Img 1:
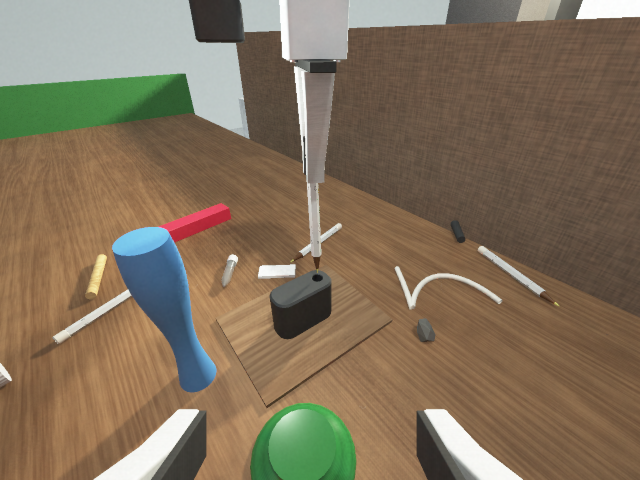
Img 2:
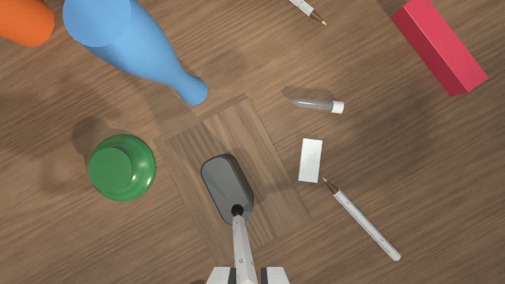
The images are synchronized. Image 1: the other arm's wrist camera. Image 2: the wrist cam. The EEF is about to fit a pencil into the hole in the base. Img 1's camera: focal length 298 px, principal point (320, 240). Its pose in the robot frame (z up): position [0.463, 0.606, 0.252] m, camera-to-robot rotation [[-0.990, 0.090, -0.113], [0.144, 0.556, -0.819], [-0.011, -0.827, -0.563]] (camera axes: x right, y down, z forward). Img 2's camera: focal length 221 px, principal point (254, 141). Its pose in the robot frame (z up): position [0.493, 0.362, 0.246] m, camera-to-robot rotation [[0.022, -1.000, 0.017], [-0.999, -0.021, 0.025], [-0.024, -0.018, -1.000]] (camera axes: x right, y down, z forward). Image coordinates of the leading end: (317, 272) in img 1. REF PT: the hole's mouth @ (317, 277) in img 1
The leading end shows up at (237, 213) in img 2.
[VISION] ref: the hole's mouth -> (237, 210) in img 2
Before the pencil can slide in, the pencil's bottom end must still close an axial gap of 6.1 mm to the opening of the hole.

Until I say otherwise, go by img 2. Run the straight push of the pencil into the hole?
No. Swing the pencil's back end 7° left and 3° away from the camera, pivoting on its leading end. Move the pencil 0.8 mm left. Then slide it straight in.
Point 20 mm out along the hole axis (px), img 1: (316, 262)
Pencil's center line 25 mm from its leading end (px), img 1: (316, 250)
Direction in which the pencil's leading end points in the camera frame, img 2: [-0.12, 0.03, 0.99]
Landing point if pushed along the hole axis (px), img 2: (237, 211)
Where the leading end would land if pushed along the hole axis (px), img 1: (317, 277)
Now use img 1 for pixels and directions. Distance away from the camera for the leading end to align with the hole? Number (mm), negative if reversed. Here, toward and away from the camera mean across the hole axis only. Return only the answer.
-0.7
